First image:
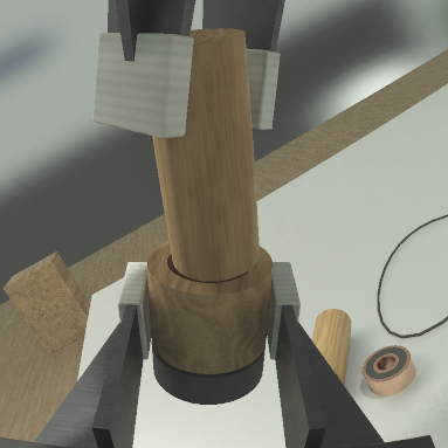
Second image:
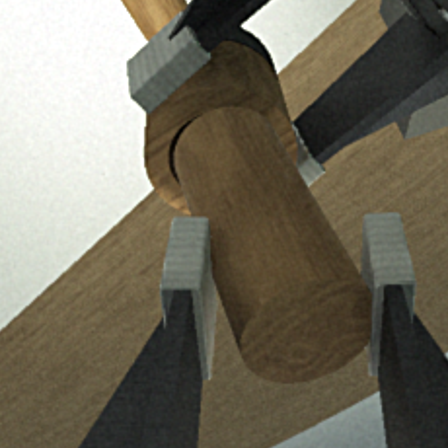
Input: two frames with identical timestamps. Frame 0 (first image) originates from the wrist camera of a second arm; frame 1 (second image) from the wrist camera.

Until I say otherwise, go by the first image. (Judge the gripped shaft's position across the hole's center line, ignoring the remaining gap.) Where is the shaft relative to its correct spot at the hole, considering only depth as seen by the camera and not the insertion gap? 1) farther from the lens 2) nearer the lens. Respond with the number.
2
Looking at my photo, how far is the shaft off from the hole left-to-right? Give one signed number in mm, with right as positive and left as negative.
+2 mm
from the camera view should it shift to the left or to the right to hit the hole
to the left
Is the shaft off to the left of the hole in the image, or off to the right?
It's off to the right.
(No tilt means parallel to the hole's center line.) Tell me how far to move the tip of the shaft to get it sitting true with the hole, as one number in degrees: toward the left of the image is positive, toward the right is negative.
6°
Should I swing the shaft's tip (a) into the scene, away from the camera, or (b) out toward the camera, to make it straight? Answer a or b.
b
